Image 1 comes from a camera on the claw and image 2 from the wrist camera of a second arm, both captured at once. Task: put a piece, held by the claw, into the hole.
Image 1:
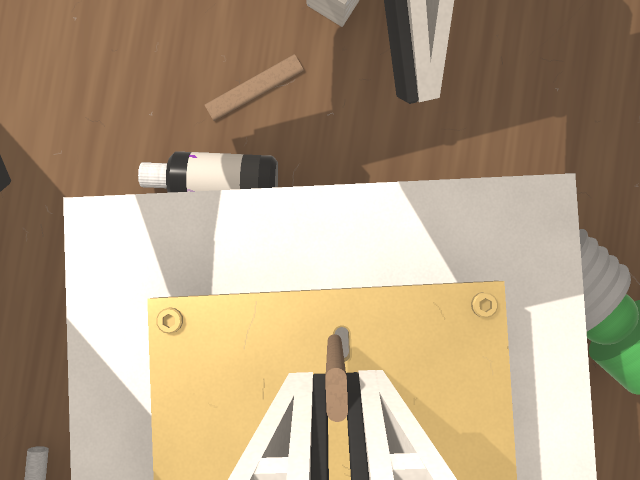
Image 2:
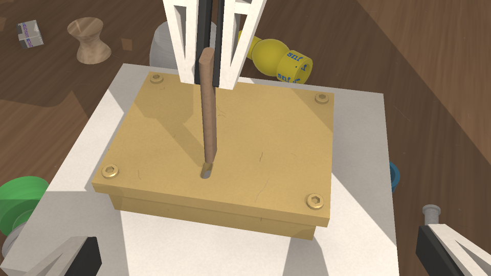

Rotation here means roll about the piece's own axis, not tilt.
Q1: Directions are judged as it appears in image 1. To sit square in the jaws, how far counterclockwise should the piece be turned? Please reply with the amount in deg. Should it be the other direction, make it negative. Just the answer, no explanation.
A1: 0
